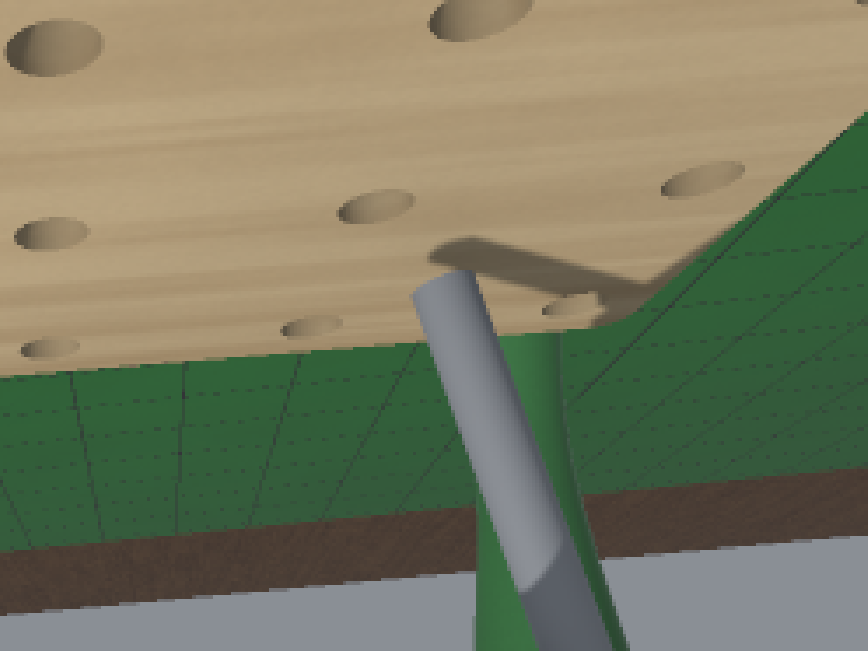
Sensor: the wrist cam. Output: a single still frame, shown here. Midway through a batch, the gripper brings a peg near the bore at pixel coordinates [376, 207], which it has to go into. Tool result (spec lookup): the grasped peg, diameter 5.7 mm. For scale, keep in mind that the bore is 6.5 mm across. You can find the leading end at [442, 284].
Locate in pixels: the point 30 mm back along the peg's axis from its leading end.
[555, 594]
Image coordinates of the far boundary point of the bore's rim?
[378, 222]
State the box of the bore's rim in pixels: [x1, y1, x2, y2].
[337, 189, 415, 224]
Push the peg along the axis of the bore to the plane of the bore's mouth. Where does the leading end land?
[436, 242]
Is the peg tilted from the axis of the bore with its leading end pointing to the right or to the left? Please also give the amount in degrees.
Left, 11°
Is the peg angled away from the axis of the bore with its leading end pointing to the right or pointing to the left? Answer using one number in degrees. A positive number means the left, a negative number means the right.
11
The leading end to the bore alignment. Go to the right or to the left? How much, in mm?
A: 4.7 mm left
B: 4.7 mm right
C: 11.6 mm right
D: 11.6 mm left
A
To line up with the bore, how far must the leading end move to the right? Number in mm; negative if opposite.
-4.7
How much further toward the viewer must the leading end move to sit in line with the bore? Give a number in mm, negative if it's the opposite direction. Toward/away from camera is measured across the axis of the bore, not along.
10.3
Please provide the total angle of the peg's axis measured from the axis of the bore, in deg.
12°
